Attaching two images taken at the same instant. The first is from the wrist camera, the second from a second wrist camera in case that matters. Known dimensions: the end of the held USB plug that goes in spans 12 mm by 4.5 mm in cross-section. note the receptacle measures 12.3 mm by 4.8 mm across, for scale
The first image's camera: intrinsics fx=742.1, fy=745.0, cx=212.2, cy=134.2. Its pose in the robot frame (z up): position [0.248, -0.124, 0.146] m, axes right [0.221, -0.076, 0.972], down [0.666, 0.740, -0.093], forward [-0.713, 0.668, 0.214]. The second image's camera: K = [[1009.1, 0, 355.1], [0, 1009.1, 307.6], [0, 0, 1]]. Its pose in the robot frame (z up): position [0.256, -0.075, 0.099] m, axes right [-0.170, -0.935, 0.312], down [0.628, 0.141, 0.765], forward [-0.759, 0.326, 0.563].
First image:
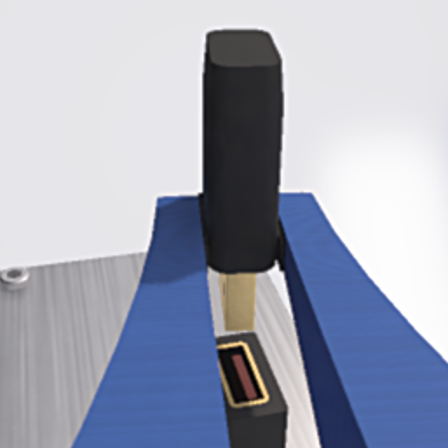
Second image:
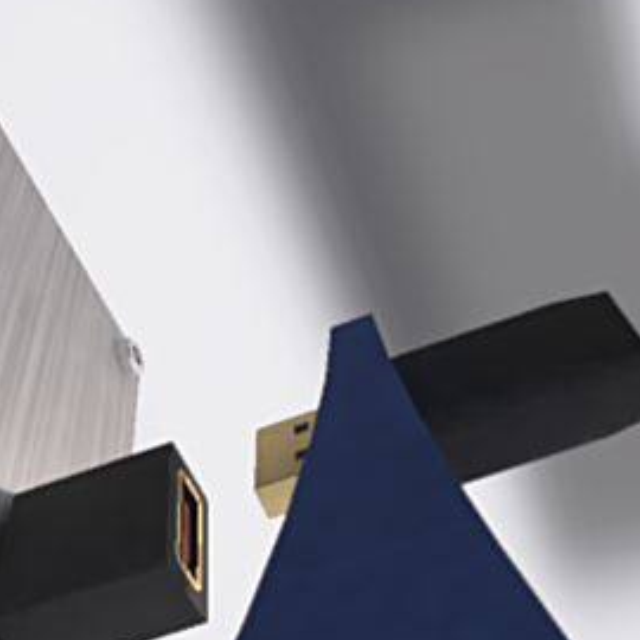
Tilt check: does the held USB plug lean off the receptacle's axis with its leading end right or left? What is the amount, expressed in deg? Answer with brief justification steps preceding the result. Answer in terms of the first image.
Leading end at [235, 307]
30 mm back along its center line: [240, 133]
If it were straight, that would be at [239, 133]
The difference has a component of 0.3 px right
At about 7.12 px/mm, that's 0.3 / 7.12 = 0.0 mm
Its tail end leans asin(0.0 / 30) = 0° that way
Answer: 0°

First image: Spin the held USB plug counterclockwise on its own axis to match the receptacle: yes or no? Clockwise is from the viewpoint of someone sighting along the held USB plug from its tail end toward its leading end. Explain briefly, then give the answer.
Across its leading end, its midline runs from [221, 307] to [250, 306]
Matched to the receptacle, that would run from [222, 309] to [249, 305]
So it's rolled about 10° clockwise
Answer: yes

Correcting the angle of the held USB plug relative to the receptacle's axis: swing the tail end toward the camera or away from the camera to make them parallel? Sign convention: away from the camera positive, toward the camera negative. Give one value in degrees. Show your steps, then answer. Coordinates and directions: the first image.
If it were straight, the held USB plug would be seen about 52° from end-on
It's seen about 52° from end-on
Its tail end leans 52 - 52 = 0°
Answer: 0

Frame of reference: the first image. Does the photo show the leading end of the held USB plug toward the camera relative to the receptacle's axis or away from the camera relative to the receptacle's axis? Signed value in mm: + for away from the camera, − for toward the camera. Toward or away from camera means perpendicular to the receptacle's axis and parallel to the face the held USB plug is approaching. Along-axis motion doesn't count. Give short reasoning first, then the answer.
The first image: leading end at [235, 307], receptacle at [238, 373]
The second image: leading end at [261, 473], receptacle at [189, 528]
Let g be the gap along the axis, d the offset away from the first image's camera, and s the offset to the right in the first image
s ≈ -0.7 mm
In the first image it looks 9.8 mm out along the axis: 0.74 g + 0.68 d = 9.8
In the second image it looks 9.1 mm out along the axis: 0.96 g + 0.26 d + 0.13 s = 9.1
Solving: g = 8.0 mm, d = 5.7 mm
Answer: 5.7
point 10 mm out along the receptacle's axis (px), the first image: [240, 321]
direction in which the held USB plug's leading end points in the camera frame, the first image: [-0.01, 0.91, 0.42]
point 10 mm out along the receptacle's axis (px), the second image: [277, 498]
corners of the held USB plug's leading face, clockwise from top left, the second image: [254, 428], [268, 459], [268, 521], [252, 488]
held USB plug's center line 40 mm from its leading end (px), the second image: [608, 357]
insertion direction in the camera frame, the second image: [-0.94, 0.32, 0.08]
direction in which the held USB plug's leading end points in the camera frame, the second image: [-0.94, 0.32, 0.08]
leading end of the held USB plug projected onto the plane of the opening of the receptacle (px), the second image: [193, 495]
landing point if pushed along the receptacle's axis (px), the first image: [234, 347]
